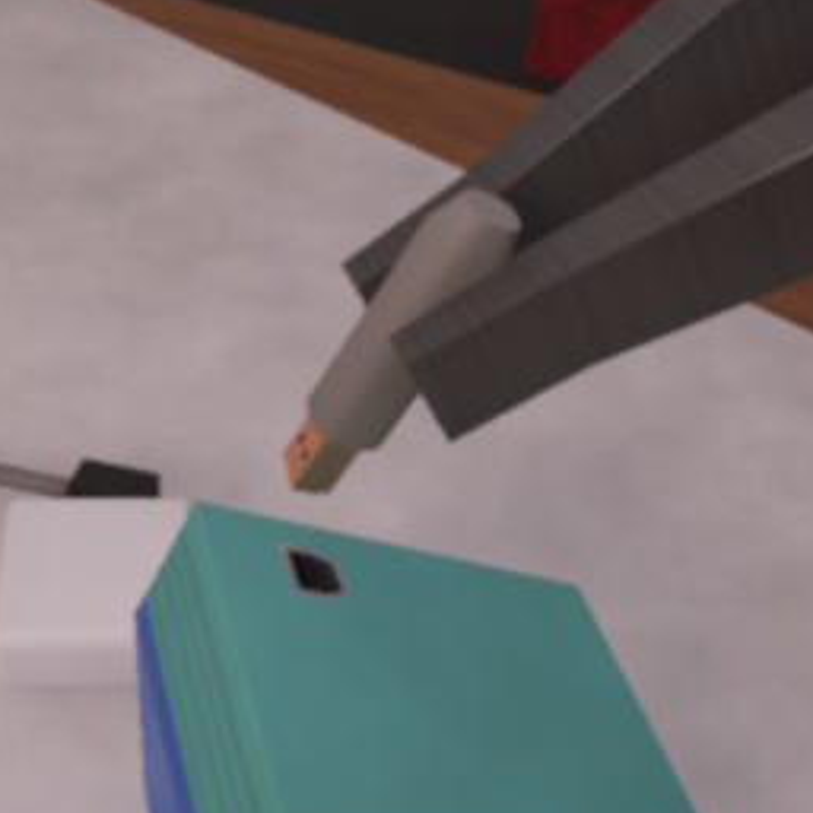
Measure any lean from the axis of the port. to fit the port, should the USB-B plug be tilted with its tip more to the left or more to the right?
right
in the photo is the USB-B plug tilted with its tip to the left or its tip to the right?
left
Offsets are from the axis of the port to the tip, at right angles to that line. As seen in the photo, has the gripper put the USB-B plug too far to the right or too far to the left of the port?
It has put it too far to the left.
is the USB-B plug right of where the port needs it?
no
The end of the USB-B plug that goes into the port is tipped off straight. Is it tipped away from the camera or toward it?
away
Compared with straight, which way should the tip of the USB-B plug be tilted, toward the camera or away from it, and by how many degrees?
Toward the camera, 6°
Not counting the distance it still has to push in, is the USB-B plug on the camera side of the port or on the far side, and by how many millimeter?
On the far side, 16.9 mm.
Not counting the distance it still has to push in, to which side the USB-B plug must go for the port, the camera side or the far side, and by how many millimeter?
To the camera side, 16.9 mm.
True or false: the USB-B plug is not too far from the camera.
False
